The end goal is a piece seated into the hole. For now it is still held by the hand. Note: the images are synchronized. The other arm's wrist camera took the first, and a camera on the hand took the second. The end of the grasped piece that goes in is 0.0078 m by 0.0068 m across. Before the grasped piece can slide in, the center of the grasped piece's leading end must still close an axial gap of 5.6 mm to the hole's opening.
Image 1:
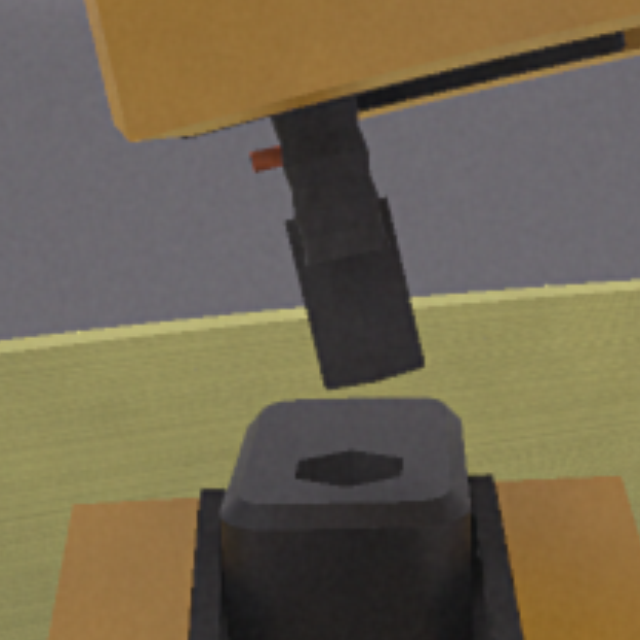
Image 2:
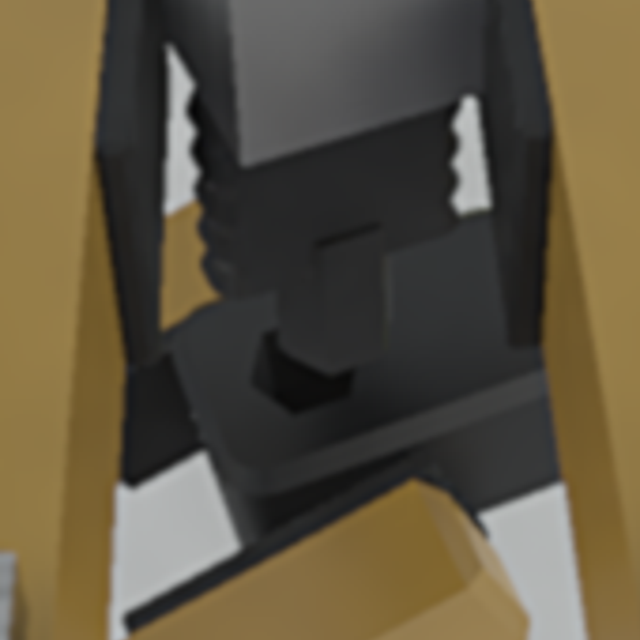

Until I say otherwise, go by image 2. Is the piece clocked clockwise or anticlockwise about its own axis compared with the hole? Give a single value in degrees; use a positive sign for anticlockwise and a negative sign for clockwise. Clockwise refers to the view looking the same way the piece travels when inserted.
5

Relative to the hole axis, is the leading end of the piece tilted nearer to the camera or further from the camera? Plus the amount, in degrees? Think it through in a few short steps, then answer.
If it were straight, the piece would be seen about 31° from end-on
It's seen about 44° from end-on
Its tail end leans 44 - 31 = 13° further from the camera, so its leading end points nearer to the camera
=> nearer, 13 degrees

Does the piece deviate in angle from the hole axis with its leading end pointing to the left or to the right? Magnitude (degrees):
left, 6 degrees

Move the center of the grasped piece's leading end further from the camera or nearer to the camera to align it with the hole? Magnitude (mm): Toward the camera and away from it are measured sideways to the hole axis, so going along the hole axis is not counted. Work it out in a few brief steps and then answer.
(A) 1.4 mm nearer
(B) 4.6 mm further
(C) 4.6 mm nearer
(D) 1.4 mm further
Image 2: leading end at [335, 333], hole at [305, 364]
Image 1: leading end at [374, 376], hole at [349, 468]
Let g be the gap along the axis, d the offset away from image 2's camera, and s the offset to the right in image 2
s ≈ 2.4 mm
In image 2 it looks 1.6 mm out along the axis: 0.5 g + 0.86 d - 0.01 s = 1.6
In image 1 it looks 6.0 mm out along the axis: 0.95 g + 0.06 d + 0.3 s = 6.0
Solving: g = 5.6 mm, d = -1.4 mm
=> D
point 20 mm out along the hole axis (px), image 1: [338, 166]
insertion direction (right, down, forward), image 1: [0.02, 0.91, 0.41]
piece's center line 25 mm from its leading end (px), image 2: [322, 28]
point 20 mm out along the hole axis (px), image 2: [269, 200]
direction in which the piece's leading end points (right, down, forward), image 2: [0.01, 0.77, 0.64]
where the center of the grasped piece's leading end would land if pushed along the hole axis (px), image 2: [343, 375]
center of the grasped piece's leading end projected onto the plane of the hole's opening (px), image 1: [376, 457]

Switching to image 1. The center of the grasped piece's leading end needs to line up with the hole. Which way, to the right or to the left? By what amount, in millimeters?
left, 1.9 mm
